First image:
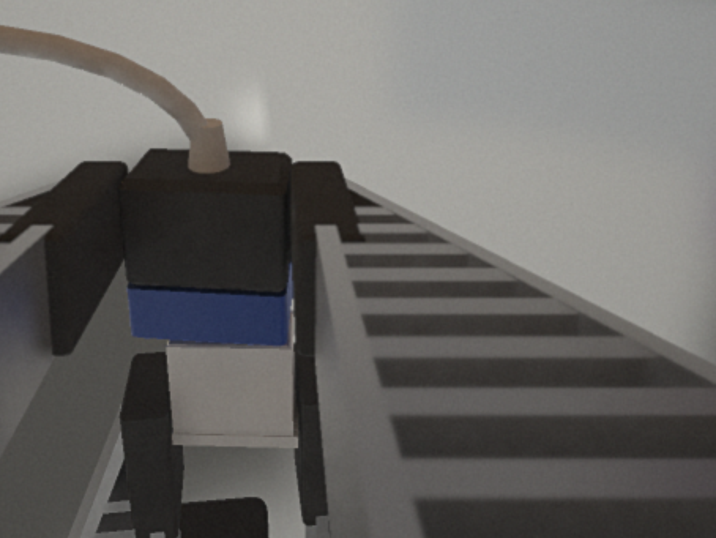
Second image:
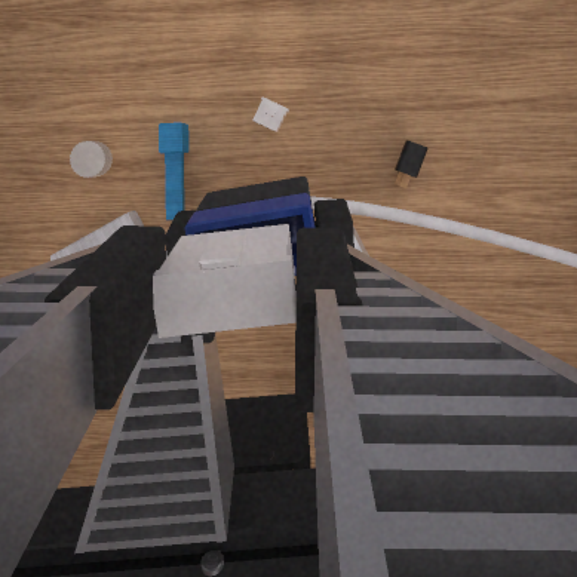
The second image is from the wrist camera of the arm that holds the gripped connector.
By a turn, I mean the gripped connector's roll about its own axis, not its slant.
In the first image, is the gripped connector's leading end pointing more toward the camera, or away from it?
toward
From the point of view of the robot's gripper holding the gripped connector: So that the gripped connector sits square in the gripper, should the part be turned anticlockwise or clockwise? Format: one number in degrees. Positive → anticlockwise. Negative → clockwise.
-8
